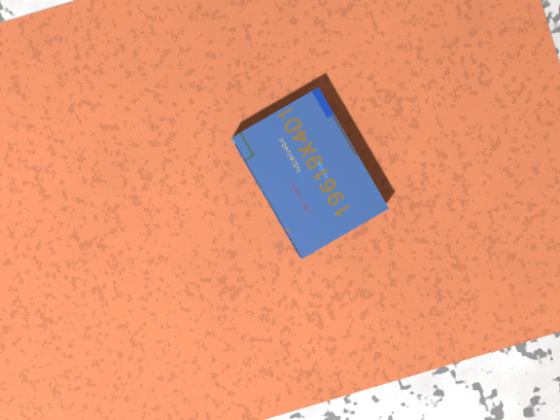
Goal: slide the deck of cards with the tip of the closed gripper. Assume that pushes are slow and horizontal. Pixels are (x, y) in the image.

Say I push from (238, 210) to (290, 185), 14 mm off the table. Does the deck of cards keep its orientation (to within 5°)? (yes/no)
yes
